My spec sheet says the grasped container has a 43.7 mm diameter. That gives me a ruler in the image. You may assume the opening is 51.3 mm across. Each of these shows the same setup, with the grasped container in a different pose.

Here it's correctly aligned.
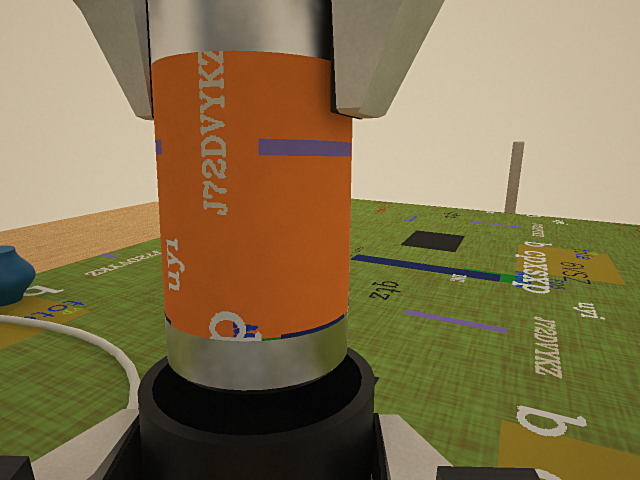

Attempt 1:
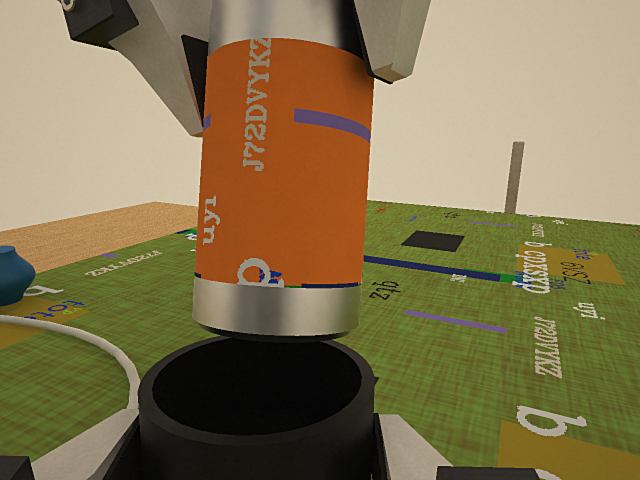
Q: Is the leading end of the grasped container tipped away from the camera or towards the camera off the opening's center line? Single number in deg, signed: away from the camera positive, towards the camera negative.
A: -9.9
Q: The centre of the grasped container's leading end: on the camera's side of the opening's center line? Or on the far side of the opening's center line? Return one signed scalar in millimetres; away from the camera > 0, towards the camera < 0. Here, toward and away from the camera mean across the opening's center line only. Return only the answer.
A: 8
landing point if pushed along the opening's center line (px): (277, 359)
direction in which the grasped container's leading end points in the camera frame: [-0.06, 1.00, 0.00]

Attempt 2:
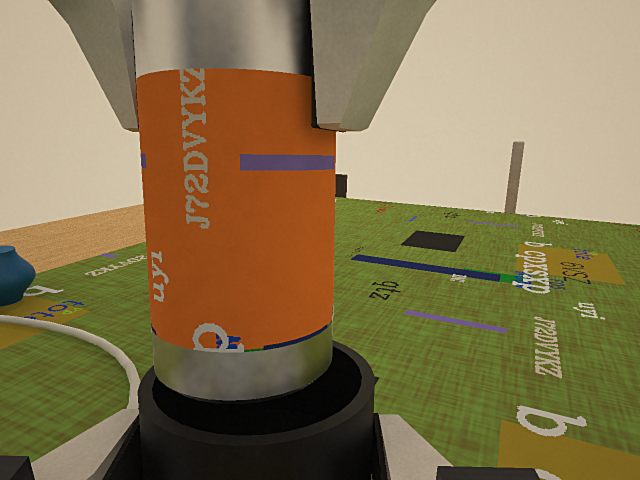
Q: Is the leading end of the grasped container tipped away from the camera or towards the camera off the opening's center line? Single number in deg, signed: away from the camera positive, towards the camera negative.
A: 0.1
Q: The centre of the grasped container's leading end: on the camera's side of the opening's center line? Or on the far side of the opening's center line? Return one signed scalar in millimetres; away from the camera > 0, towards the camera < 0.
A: 1
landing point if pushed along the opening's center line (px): (246, 371)
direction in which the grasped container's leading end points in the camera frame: [-0.01, 0.98, 0.18]

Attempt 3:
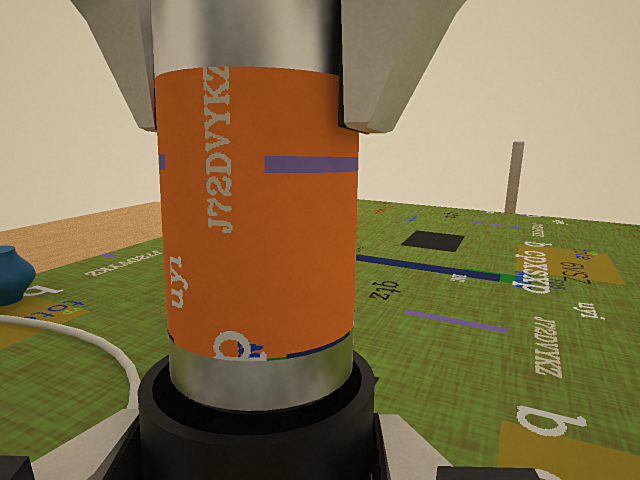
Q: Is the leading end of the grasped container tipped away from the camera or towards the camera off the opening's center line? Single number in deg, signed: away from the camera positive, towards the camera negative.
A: 0.1
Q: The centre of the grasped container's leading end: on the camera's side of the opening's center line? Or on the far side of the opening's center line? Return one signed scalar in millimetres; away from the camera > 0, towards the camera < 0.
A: -3
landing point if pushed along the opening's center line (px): (263, 378)
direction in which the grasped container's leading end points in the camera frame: [-0.01, 0.98, 0.18]

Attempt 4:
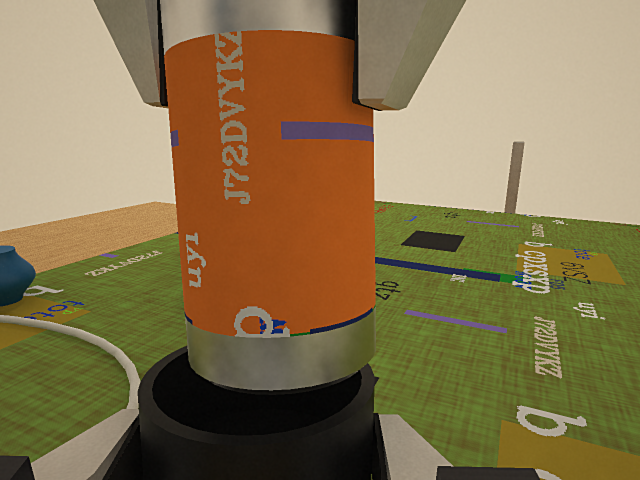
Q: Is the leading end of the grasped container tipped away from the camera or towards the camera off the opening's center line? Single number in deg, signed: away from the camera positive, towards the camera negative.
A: -1.7
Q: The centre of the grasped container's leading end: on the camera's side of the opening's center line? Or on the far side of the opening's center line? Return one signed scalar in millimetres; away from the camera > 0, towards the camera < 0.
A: -5
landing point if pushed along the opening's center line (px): (284, 383)
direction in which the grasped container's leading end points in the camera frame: [0.03, 0.99, 0.15]

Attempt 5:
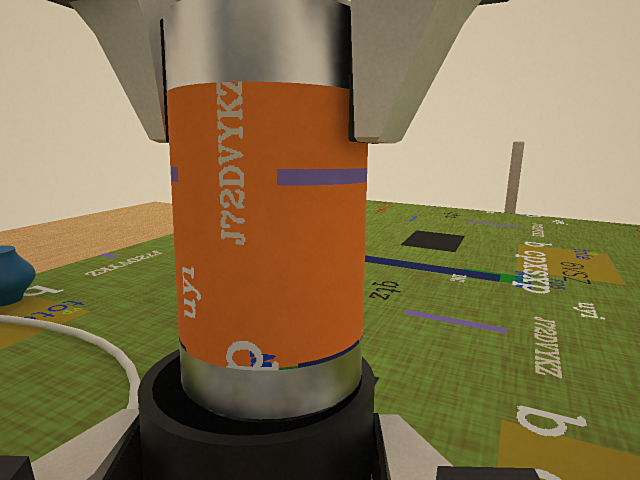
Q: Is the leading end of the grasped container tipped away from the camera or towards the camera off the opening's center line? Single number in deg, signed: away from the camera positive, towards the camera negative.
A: 0.0
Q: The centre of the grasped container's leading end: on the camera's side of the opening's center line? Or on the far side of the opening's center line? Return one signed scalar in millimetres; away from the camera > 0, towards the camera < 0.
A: -2
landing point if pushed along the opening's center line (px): (273, 376)
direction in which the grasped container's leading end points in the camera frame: [-0.01, 0.98, 0.18]

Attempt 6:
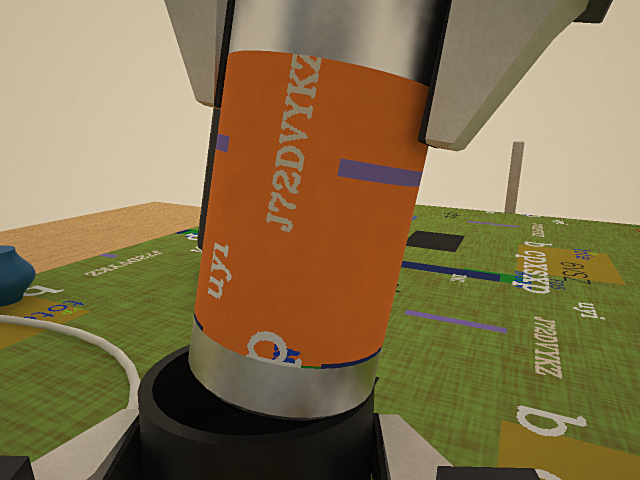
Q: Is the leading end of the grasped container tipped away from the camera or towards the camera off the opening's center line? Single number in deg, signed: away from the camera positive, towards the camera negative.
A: 2.9
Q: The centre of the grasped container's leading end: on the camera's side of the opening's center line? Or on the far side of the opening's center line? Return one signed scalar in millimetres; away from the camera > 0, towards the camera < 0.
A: -6
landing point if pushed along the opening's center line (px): (282, 384)
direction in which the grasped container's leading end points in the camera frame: [-0.18, 0.96, 0.21]
